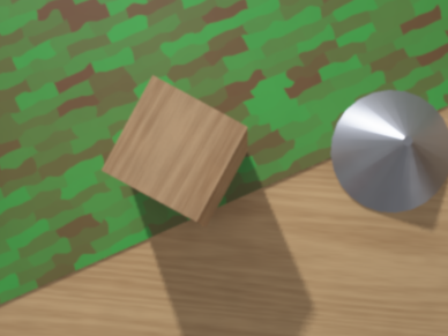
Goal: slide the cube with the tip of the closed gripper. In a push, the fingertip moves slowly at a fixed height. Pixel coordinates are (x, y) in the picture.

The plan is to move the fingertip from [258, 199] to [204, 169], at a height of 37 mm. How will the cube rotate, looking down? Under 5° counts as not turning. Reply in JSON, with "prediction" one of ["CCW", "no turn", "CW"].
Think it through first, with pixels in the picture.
In the picture, it goes mostly left.
The center of mass is at [182, 159].
The push's line passes through the center of mass.
Pushing left, through the center of mass, slides it with almost no turn.
Answer: {"prediction": "no turn"}
